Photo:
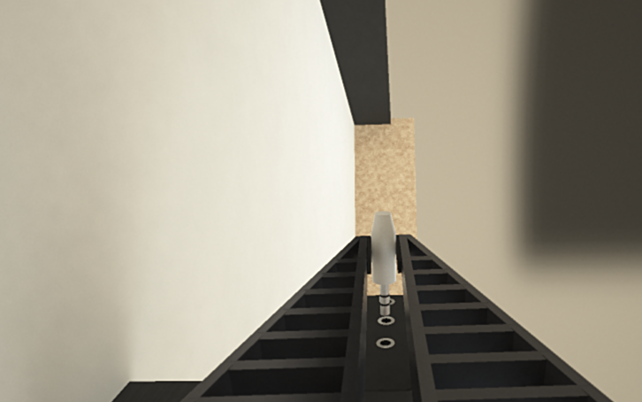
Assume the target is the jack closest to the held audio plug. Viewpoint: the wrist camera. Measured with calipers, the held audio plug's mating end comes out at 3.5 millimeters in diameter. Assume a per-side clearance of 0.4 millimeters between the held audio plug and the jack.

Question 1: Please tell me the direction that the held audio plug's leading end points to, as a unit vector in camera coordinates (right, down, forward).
[0.02, 0.96, 0.29]
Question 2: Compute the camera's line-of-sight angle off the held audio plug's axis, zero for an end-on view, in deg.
62 degrees
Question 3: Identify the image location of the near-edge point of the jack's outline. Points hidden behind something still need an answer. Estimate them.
[385, 346]
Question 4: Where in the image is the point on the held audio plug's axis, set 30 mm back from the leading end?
[383, 238]
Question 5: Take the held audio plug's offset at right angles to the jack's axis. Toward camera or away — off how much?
3 mm away from the camera.
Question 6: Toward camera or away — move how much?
3 mm toward the camera.
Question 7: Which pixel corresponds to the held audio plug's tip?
[384, 314]
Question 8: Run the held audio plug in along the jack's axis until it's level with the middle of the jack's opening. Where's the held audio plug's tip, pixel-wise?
[385, 338]
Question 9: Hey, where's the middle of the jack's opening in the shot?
[385, 343]
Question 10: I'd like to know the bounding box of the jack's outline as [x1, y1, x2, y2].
[379, 340, 391, 346]
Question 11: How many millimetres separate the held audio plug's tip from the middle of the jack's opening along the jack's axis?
10 mm
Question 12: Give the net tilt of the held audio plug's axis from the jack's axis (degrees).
1 degree
